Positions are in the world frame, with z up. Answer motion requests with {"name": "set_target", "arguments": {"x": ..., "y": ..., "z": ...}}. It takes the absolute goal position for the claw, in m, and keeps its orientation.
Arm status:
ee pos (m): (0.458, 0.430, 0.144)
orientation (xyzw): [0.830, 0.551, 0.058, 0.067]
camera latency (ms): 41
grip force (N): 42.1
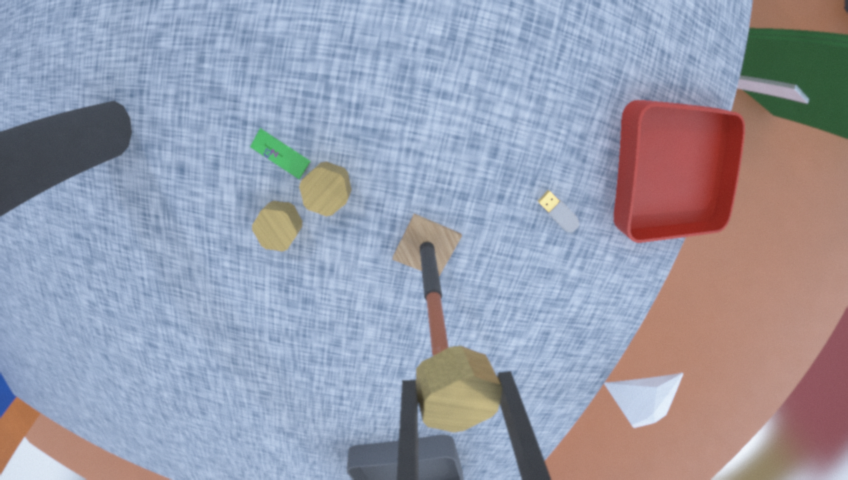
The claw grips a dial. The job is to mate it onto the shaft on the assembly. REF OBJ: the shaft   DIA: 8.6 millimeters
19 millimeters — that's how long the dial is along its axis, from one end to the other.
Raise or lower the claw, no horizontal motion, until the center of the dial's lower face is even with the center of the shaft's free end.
{"name": "set_target", "arguments": {"x": 0.458, "y": 0.430, "z": 0.125}}
